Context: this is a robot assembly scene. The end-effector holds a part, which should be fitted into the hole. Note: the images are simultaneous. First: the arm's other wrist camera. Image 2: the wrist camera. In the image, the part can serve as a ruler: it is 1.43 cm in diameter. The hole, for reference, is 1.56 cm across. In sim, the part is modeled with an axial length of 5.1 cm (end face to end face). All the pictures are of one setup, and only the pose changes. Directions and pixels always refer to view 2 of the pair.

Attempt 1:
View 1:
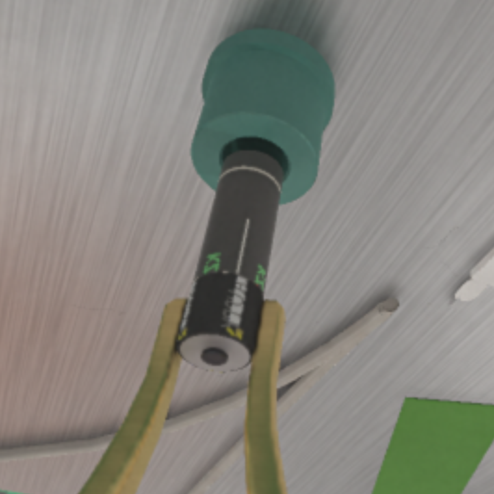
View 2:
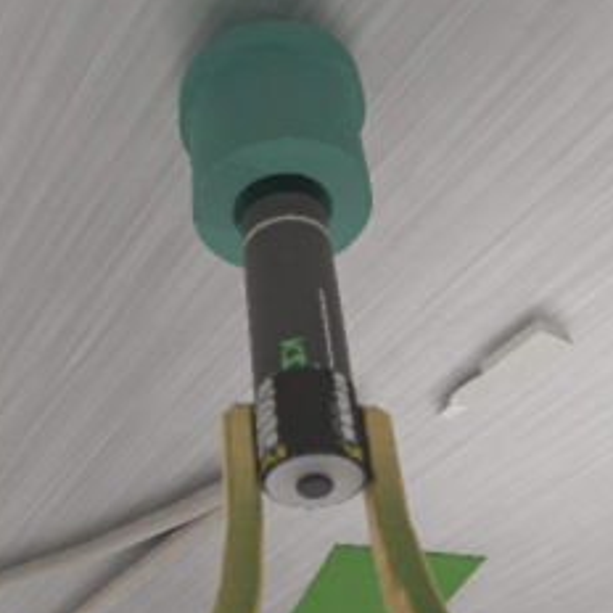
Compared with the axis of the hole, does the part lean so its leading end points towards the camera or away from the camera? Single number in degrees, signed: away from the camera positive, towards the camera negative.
0
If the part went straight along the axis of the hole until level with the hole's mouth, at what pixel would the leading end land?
(282, 211)
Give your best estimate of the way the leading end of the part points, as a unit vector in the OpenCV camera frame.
[0.00, -0.76, 0.64]

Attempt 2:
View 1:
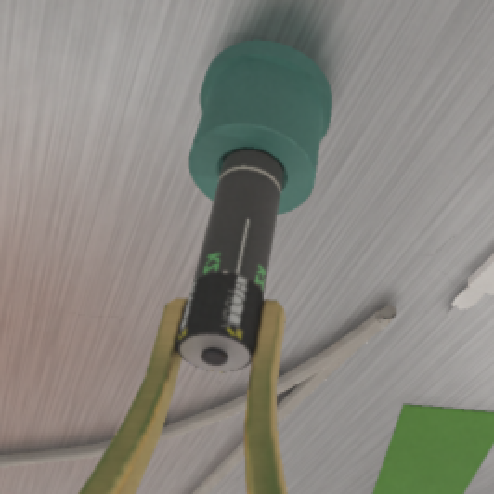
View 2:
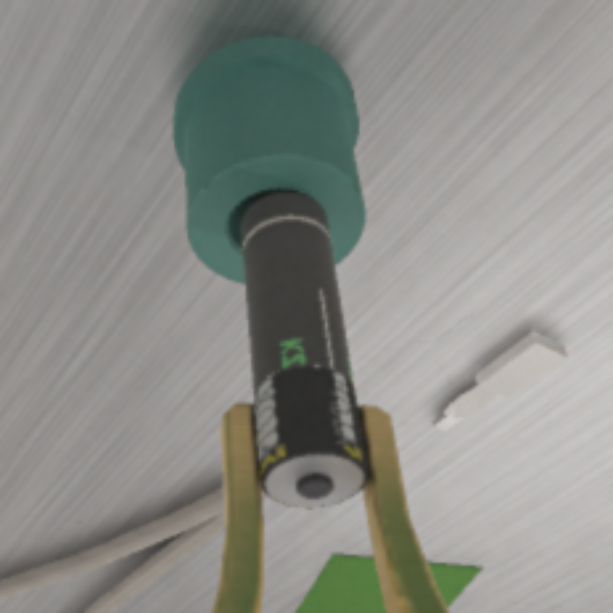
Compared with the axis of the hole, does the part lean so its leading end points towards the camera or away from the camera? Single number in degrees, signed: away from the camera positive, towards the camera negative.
0
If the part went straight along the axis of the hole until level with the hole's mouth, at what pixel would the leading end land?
(282, 216)
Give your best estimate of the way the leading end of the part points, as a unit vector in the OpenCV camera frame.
[0.00, -0.76, 0.64]

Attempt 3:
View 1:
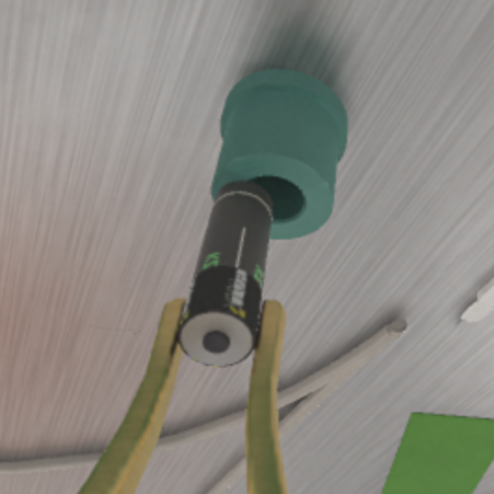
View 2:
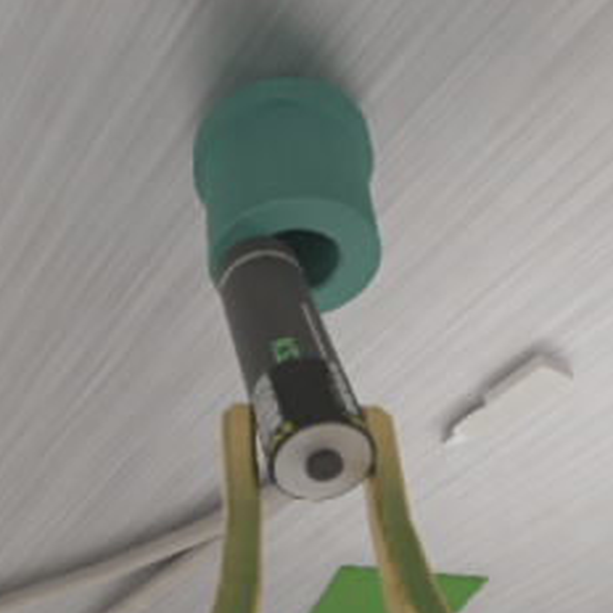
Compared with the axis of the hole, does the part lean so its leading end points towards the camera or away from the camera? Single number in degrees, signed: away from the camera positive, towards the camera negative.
15
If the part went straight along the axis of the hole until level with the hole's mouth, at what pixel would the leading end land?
(255, 263)
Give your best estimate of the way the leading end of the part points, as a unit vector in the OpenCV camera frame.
[-0.09, -0.56, 0.82]
